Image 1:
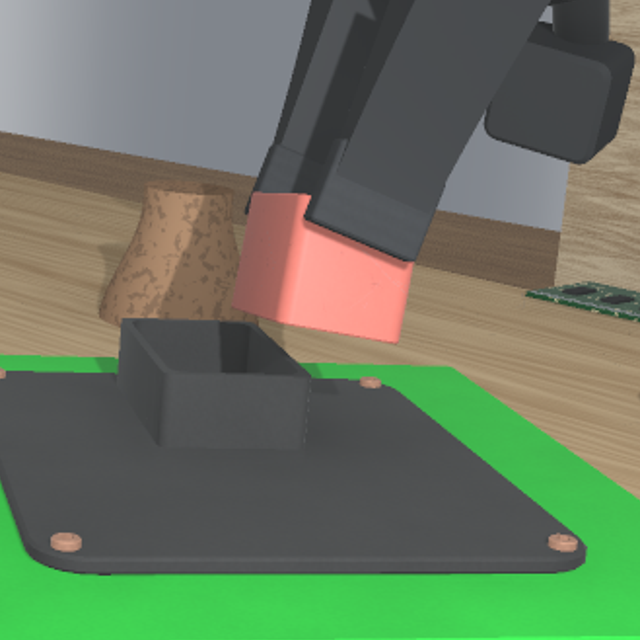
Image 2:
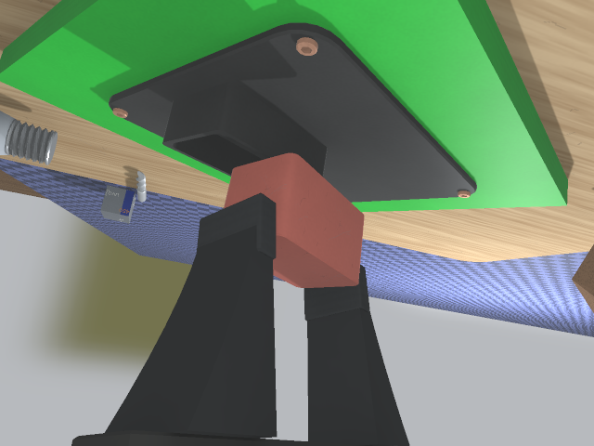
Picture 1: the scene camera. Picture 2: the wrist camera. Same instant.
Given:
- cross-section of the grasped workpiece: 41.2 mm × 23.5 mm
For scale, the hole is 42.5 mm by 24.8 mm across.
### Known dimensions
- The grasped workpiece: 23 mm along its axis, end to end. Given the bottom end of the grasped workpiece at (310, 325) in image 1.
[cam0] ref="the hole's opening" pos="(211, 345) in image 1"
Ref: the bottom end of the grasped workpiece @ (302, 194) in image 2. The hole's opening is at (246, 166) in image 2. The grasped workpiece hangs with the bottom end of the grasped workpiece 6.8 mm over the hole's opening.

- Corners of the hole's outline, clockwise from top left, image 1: (129, 319), (247, 323), (303, 375), (171, 371)
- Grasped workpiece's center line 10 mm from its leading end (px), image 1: (320, 273)
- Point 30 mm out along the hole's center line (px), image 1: (224, 191)
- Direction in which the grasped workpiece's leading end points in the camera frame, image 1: [-0.18, 0.98, 0.05]
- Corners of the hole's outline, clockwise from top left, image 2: (167, 144), (221, 132), (317, 185), (264, 190)
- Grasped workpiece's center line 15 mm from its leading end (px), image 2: (295, 239)
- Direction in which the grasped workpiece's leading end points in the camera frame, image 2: [0.14, -0.91, 0.40]
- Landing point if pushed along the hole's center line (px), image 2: (306, 173)
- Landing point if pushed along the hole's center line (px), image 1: (307, 360)

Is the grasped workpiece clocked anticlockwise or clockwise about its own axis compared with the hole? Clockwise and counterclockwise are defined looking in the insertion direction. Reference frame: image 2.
Clockwise

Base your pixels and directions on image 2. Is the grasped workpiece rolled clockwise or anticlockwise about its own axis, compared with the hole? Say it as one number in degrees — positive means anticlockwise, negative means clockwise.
-2

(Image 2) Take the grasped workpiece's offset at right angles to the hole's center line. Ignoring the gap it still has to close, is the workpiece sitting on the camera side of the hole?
Yes

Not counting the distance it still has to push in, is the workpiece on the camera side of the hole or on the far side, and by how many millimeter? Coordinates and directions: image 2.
On the camera side, 4.8 mm.

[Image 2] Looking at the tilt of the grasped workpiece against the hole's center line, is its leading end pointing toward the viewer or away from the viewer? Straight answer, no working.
Away

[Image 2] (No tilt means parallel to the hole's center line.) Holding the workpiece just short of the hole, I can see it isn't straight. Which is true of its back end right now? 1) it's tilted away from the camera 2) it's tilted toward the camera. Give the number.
2
